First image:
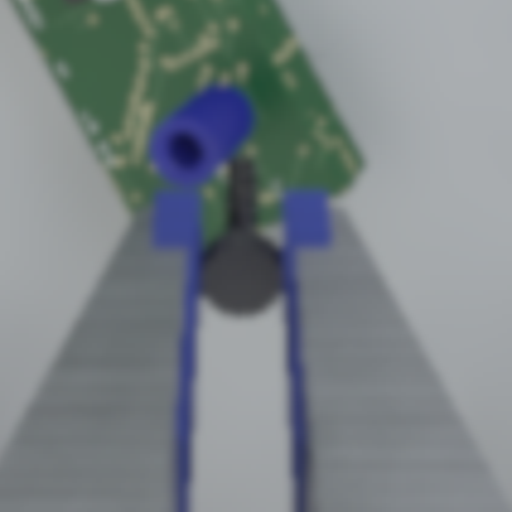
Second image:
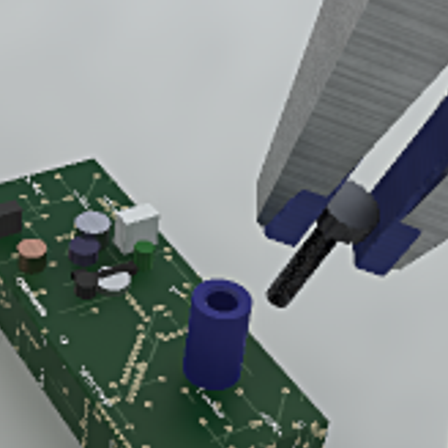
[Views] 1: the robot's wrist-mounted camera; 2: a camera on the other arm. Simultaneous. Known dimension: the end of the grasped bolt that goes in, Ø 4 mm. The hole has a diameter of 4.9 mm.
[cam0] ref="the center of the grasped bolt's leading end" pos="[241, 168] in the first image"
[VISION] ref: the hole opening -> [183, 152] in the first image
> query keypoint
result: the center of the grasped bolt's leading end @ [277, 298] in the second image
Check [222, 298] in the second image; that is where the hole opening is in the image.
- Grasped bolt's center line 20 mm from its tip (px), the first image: [241, 262]
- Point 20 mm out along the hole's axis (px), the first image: [123, 210]
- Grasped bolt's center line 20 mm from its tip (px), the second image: [338, 219]
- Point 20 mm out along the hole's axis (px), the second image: [238, 196]
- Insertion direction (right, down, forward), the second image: [-0.06, 0.81, 0.58]
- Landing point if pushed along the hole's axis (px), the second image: [275, 305]
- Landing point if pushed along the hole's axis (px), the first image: [245, 164]
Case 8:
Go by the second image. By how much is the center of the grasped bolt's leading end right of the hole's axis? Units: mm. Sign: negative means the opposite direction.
8.3
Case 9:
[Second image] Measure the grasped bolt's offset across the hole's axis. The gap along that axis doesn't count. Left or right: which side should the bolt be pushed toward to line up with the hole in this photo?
left
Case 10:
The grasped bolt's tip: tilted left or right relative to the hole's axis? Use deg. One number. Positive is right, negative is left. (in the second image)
-19
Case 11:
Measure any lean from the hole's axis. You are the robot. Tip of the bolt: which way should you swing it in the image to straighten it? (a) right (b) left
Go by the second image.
a
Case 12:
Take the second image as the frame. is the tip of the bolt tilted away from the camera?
yes
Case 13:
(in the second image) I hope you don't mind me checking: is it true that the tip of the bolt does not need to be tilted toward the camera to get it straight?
No
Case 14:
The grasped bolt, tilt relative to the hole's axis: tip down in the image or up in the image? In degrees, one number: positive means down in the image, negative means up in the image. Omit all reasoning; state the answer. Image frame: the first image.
-10
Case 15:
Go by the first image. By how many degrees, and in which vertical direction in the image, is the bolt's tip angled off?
10° up
